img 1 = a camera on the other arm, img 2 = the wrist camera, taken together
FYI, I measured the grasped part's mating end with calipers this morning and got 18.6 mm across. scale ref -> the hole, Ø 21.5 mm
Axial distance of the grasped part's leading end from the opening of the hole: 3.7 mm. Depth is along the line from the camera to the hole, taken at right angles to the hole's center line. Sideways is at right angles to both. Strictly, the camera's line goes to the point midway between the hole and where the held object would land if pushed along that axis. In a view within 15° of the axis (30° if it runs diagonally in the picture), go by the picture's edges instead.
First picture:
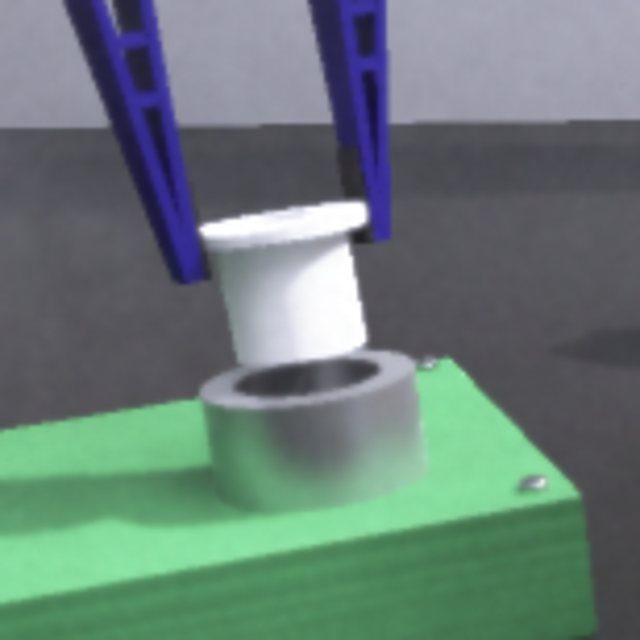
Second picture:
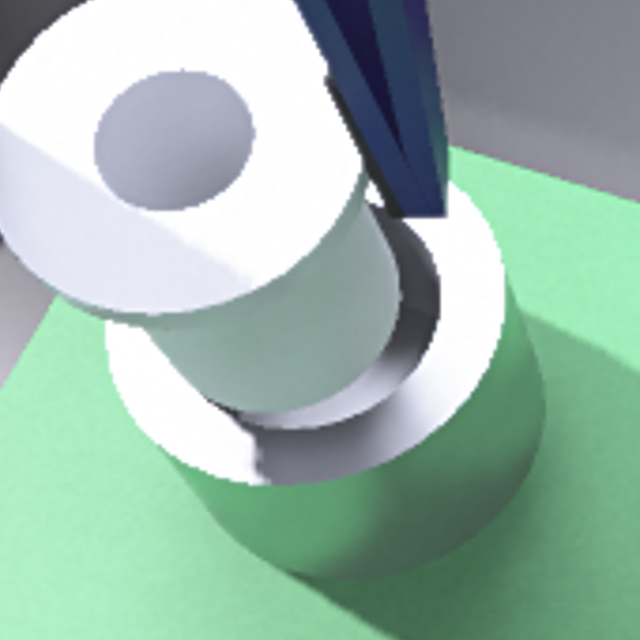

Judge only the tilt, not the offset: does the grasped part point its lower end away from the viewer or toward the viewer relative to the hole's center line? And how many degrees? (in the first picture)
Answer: 4 deg toward

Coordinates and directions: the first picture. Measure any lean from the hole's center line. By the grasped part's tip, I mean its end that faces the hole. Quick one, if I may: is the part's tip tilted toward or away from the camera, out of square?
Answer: Toward

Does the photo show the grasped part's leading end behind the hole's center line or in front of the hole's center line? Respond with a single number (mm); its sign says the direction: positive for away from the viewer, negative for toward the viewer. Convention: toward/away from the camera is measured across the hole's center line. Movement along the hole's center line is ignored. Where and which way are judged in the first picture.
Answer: 2.0

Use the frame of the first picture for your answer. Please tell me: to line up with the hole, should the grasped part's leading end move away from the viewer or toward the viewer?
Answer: Toward

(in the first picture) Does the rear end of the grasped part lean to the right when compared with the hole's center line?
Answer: No

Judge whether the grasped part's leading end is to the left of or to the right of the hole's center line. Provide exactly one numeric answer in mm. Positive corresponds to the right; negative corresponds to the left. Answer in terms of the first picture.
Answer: -0.2

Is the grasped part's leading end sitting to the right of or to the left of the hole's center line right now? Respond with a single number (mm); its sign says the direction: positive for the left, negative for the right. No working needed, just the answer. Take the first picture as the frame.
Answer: 0.2
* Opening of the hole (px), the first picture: [307, 377]
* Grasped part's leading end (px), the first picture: [302, 350]
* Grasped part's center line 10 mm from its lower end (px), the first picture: [288, 283]
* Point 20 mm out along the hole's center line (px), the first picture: [286, 242]
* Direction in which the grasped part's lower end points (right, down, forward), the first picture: [0.14, 0.95, 0.28]
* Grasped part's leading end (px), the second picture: [277, 300]
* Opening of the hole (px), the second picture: [305, 307]
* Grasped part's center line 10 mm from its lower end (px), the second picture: [227, 223]
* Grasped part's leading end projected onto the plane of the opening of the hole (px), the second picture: [294, 329]
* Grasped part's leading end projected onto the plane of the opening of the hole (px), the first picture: [305, 374]

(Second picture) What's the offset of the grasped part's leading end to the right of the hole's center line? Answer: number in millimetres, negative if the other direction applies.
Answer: -1.6

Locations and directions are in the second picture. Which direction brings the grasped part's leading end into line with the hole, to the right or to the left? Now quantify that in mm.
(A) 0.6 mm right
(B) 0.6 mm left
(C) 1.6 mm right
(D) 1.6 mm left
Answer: C
